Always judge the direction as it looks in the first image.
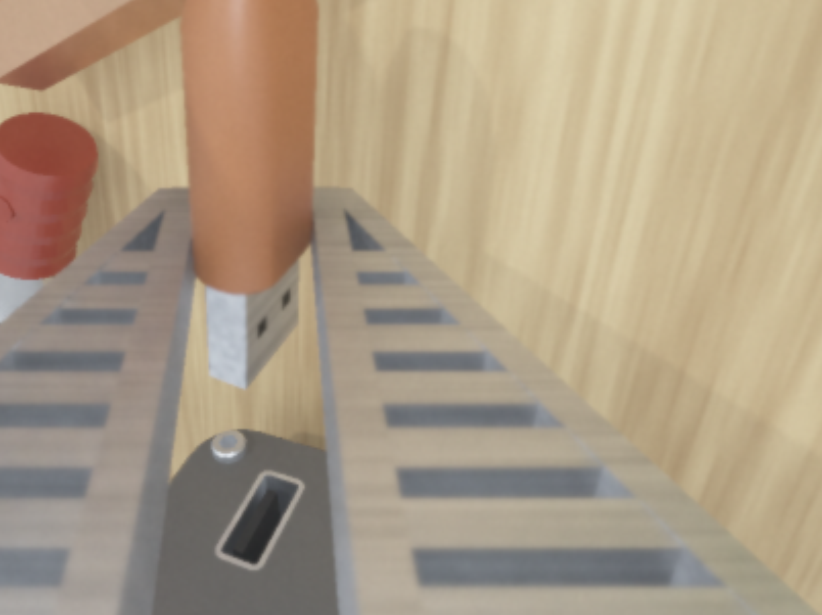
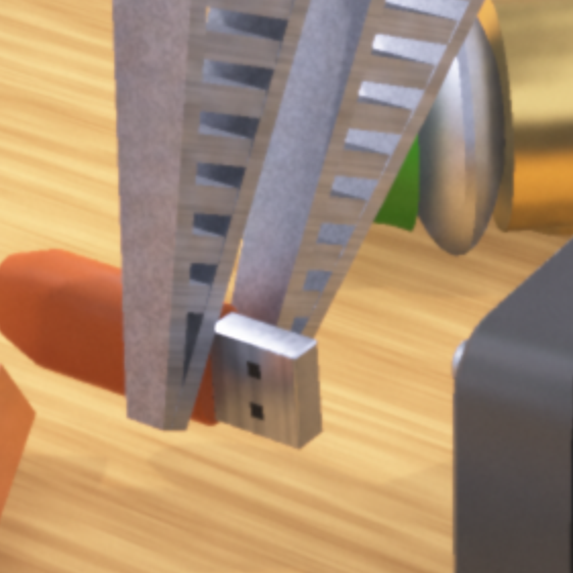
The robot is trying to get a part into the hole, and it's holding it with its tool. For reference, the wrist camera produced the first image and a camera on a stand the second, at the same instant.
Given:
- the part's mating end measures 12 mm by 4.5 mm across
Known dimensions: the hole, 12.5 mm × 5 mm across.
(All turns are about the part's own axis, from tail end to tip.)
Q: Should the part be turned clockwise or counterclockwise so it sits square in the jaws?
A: counterclockwise

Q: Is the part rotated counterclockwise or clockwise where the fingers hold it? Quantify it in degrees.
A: 28° clockwise

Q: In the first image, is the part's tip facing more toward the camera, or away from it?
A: away
